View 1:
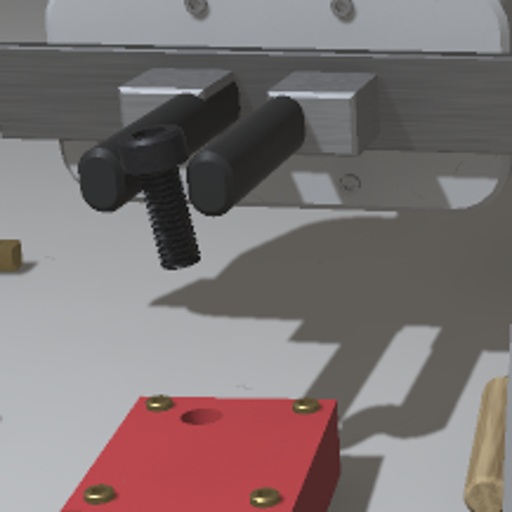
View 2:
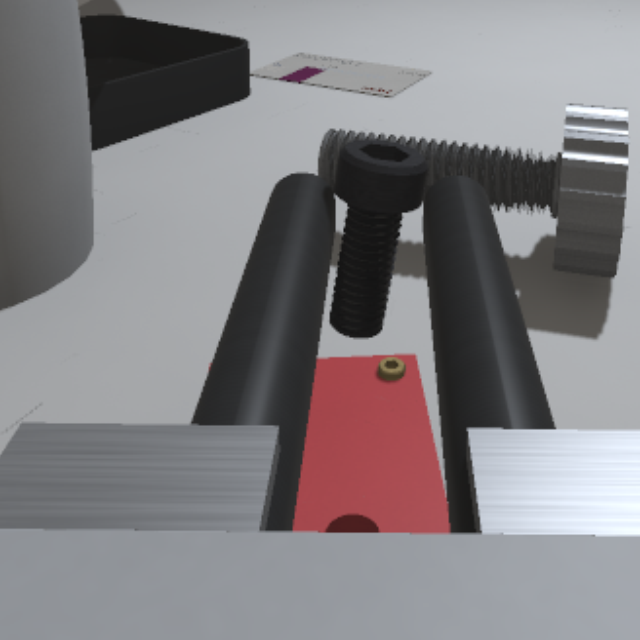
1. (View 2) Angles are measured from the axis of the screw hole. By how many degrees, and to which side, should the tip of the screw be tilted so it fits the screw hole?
8° to the right
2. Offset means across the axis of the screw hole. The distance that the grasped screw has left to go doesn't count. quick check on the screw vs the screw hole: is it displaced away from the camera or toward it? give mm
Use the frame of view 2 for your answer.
away from the camera, 3.5 mm
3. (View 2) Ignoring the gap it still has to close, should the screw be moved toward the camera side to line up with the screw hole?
Yes
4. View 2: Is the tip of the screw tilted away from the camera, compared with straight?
No
